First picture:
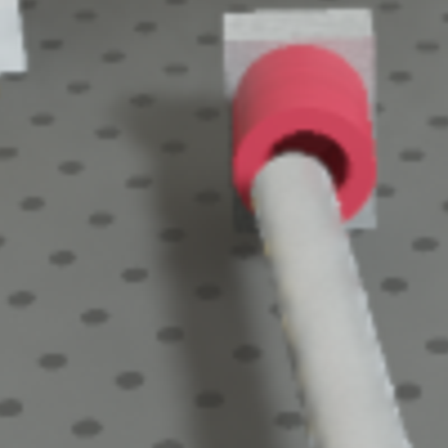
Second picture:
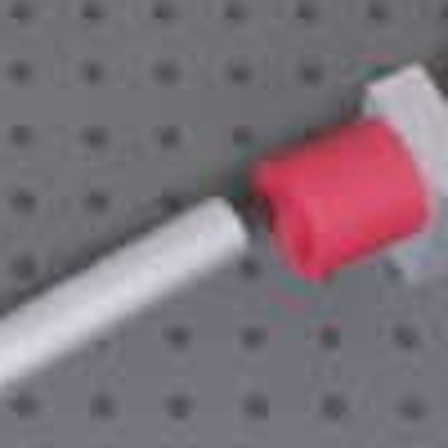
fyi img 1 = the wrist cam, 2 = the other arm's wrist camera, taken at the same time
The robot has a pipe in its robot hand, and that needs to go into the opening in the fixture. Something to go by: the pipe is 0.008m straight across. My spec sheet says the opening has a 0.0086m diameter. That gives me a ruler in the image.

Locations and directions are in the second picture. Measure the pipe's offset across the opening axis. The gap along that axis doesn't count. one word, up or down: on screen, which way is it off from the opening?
up
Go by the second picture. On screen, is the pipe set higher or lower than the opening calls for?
higher
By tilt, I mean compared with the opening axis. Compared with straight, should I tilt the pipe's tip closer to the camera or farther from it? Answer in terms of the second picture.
Closer to the camera.
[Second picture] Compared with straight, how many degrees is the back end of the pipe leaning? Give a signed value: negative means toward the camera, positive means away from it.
-2°
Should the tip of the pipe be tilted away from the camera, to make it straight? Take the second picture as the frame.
No
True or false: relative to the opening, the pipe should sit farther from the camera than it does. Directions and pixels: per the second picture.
True
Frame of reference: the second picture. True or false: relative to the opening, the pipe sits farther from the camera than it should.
False
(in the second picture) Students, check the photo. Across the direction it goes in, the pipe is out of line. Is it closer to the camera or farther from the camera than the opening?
Closer
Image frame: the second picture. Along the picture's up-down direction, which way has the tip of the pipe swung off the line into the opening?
Upward
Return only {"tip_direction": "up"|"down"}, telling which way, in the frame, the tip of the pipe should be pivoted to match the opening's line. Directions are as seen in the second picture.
{"tip_direction": "down"}
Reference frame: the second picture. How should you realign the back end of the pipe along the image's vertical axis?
Tilt it up
